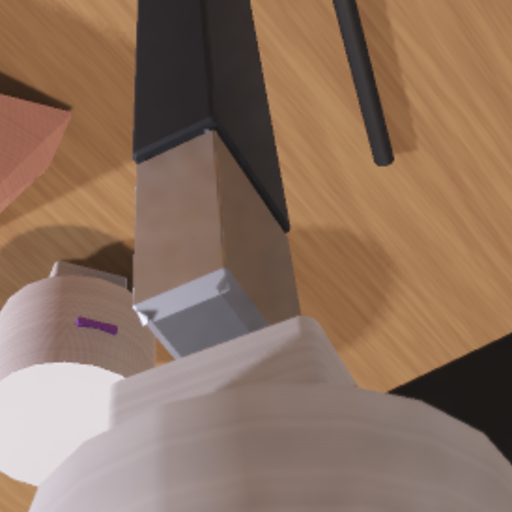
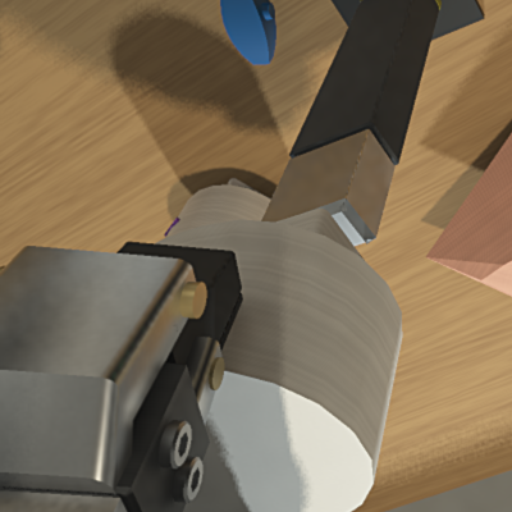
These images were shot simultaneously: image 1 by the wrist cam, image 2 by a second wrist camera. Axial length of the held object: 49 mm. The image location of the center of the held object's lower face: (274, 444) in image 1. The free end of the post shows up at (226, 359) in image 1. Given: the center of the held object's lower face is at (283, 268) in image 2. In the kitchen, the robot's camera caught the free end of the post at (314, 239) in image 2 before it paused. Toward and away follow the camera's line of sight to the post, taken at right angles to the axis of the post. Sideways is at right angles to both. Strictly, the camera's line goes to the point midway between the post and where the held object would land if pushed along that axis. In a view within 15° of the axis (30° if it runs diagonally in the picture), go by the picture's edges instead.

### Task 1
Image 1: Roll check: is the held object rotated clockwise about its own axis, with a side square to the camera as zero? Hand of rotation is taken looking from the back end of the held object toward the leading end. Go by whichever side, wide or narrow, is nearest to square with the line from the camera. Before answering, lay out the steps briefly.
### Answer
Across its leading end, its midline runs from (179, 475) to (374, 411)
Square to the camera, that would run from (168, 453) to (382, 434)
So it's rolled about 20° counterclockwise
=> no
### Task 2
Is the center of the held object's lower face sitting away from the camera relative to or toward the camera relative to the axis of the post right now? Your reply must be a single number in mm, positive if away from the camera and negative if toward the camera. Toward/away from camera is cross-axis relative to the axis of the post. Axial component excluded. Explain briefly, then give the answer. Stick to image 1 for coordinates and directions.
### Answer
Image 1: leading end at (274, 444), post at (226, 359)
Image 2: leading end at (283, 268), post at (314, 239)
Let g be the gap along the axis, d the offset away from image 1's camera, and s the offset to the right in image 1
s ≈ 4.8 mm
In image 1 it looks 9.8 mm out along the axis: 0.76 g + 0.65 d - 0.02 s = 9.8
In image 2 it looks 8.2 mm out along the axis: 0.7 g - 0.3 d - 0.64 s = 8.2
Solving: g = 15.1 mm, d = -2.4 mm
=> -2.4
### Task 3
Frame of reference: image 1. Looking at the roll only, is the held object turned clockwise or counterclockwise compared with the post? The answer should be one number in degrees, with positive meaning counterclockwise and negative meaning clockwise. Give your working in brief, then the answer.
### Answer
Across its leading end, its midline runs from (179, 475) to (374, 411)
Matched to the post, that would run from (181, 477) to (373, 409)
So it's rolled about 2° clockwise
=> -2
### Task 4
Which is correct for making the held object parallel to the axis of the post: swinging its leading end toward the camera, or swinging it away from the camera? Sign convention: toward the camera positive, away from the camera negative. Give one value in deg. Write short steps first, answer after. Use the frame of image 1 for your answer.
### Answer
If it were straight, the held object would be seen about 54° from end-on
It's seen about 54° from end-on
Its back end leans 54 - 54 = 0°
=> 0
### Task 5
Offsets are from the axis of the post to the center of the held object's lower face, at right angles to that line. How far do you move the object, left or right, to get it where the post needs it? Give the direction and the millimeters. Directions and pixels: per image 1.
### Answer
4.8 mm left
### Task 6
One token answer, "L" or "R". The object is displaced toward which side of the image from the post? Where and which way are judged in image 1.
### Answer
R
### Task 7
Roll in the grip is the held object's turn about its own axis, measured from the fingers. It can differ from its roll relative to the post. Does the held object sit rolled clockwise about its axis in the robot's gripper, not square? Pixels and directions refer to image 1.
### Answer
no
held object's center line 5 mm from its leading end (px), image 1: (279, 482)
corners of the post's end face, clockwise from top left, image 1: (137, 319), (225, 283), (310, 397), (228, 427)
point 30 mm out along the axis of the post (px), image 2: (280, 334)
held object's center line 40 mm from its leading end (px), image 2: (223, 421)
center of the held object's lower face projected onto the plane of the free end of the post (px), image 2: (301, 224)
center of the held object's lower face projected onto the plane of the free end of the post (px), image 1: (262, 344)
